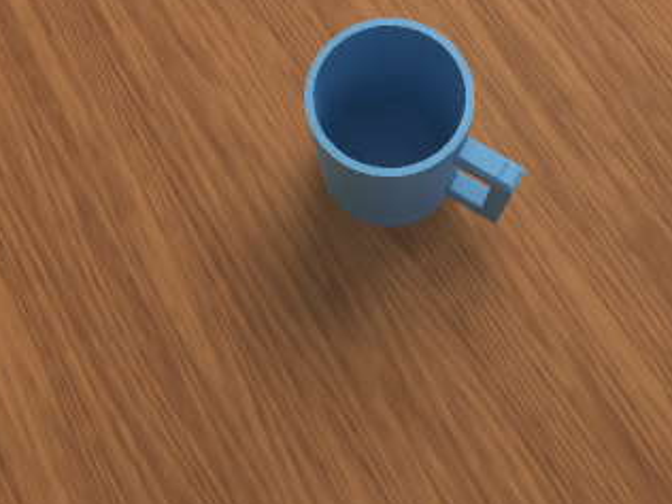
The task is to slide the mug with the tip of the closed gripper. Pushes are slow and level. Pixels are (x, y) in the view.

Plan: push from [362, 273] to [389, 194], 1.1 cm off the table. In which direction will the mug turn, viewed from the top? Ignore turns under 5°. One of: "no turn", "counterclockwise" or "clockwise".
no turn
